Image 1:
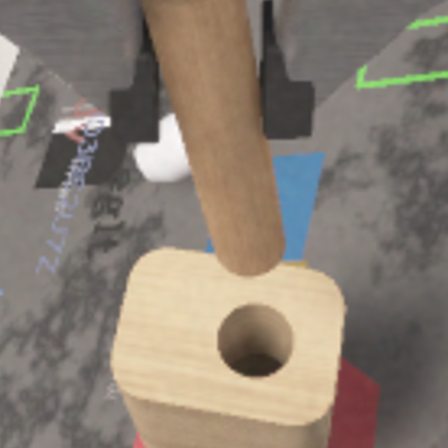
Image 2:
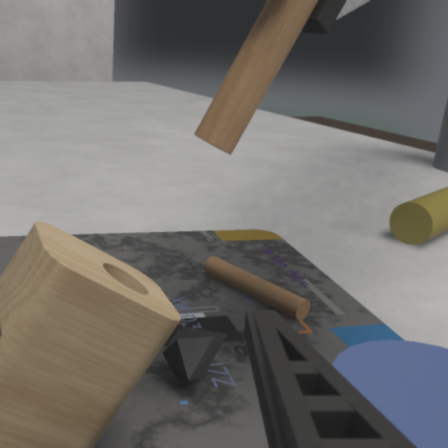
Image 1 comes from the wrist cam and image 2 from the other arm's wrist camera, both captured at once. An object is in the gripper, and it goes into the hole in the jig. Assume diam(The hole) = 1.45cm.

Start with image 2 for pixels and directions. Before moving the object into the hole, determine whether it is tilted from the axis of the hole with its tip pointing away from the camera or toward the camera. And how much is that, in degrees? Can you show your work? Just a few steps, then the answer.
If it were straight, the object would be seen about 93° from end-on
It's seen about 92° from end-on
Its tail end leans 93 - 92 = 1° toward the camera, so its tip points away from the camera
=> Away, 1°
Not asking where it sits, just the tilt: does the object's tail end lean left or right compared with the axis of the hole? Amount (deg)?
Left, 5°
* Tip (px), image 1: (249, 244)
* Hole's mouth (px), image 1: (255, 340)
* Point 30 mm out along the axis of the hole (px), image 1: (252, 278)
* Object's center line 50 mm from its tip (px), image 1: (206, 53)
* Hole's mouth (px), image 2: (125, 278)
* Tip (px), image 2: (212, 144)
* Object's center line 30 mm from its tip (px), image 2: (271, 39)
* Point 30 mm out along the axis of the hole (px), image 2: (188, 184)
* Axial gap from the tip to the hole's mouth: 42.0 mm
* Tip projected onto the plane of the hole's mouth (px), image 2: (124, 277)
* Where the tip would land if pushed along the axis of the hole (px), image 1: (254, 336)
